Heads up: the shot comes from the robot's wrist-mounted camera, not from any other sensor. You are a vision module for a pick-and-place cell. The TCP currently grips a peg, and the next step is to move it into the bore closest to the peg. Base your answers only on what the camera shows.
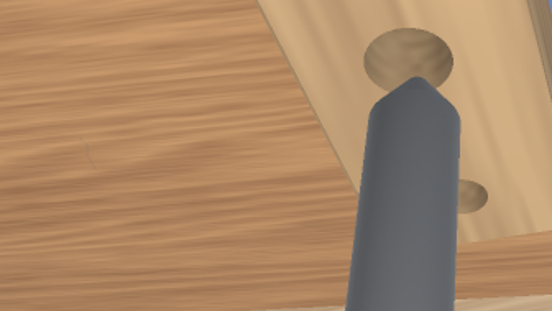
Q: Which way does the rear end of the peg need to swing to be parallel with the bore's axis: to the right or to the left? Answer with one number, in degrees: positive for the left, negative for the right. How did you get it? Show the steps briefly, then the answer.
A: Leading end at (417, 85)
30 mm back along its center line: (401, 281)
If it were straight, that would be at (411, 282)
The difference has a component of 9.9 px to the left
At about 9.5 px/mm, that's 9.9 / 9.5 = 1.0 mm
Its rear end leans asin(1.0 / 30) = 2° that way, so its leading end points to the right
Answer: -2
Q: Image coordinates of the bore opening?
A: (408, 62)
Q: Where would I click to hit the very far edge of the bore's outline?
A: (407, 95)
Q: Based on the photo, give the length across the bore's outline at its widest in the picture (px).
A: 89 px
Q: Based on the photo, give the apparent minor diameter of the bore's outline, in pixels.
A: 67 px
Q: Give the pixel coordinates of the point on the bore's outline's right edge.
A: (453, 63)
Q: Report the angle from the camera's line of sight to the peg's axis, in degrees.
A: 43 degrees
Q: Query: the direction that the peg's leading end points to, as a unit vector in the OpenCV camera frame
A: [0.10, -0.77, 0.63]
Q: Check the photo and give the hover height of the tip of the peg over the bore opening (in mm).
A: 4.1 mm
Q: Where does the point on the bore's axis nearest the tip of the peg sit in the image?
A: (407, 84)
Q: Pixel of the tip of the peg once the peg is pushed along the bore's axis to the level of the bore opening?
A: (417, 63)
